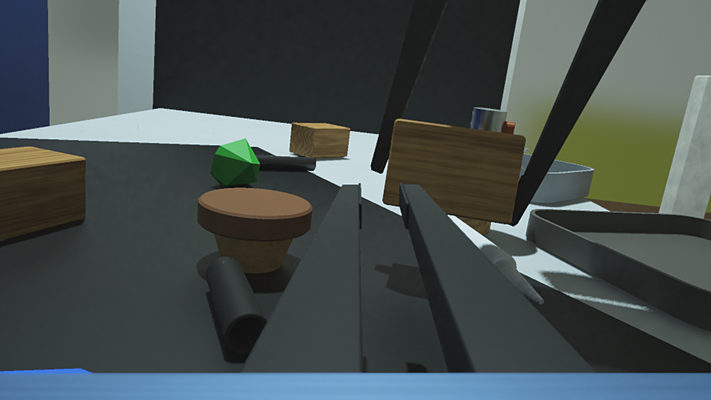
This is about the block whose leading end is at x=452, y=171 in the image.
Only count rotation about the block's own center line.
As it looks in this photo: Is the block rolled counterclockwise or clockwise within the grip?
Counterclockwise
